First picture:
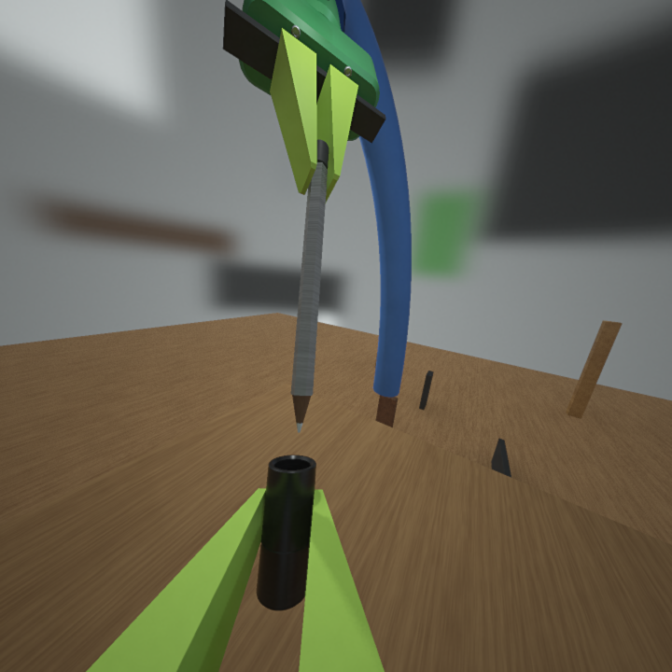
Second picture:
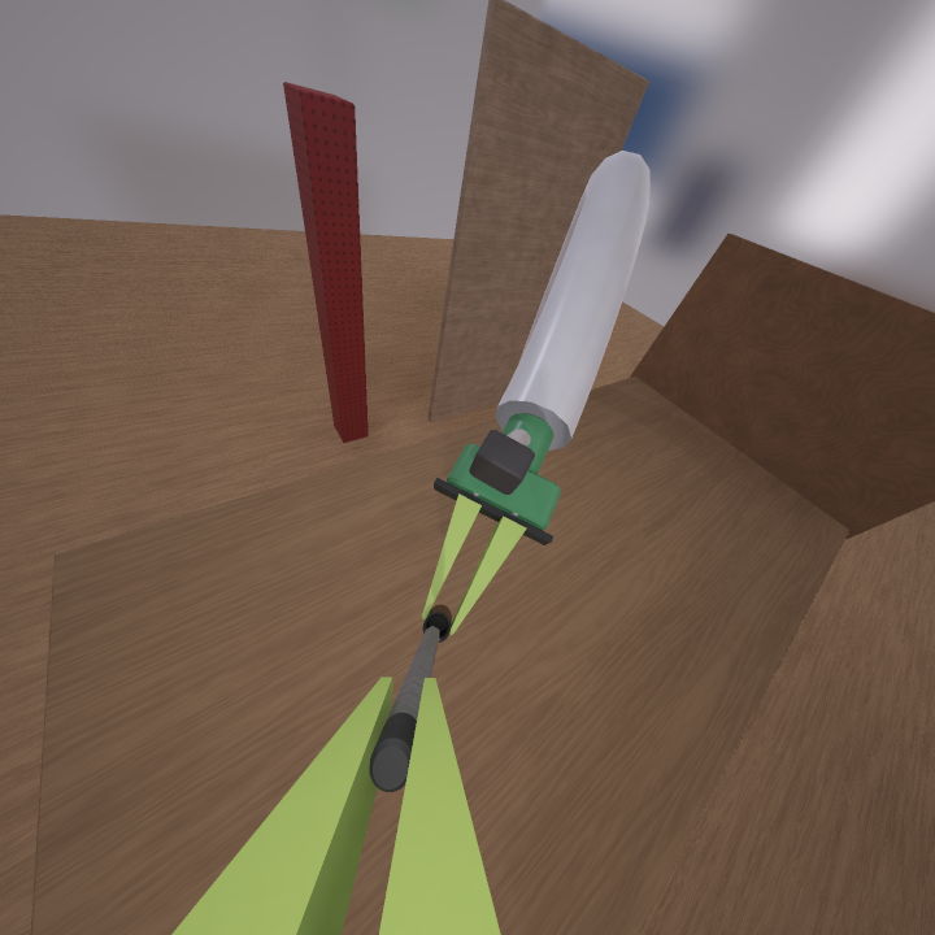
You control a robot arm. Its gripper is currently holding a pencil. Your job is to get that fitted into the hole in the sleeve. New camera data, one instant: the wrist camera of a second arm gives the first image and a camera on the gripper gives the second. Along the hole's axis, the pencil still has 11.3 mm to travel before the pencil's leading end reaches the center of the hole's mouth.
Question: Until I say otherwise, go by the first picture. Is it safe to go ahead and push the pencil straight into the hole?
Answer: Yes. It's lined up and straight, so push it straight in.
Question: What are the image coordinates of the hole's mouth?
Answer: (292, 462)
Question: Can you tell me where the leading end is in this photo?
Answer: (298, 432)
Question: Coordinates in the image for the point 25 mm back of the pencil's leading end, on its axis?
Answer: (303, 369)
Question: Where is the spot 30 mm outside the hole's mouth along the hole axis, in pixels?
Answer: (298, 384)
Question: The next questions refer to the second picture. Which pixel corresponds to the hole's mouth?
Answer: (436, 627)
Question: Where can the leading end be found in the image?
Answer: (434, 629)
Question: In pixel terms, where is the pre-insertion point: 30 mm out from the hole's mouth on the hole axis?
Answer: (433, 638)
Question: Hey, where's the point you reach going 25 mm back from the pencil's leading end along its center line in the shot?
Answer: (431, 638)
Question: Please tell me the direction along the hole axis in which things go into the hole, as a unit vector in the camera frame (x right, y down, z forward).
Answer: [-0.04, 0.29, 0.96]
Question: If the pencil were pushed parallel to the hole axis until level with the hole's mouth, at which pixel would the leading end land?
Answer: (435, 625)
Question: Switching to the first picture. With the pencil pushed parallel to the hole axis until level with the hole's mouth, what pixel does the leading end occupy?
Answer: (296, 462)
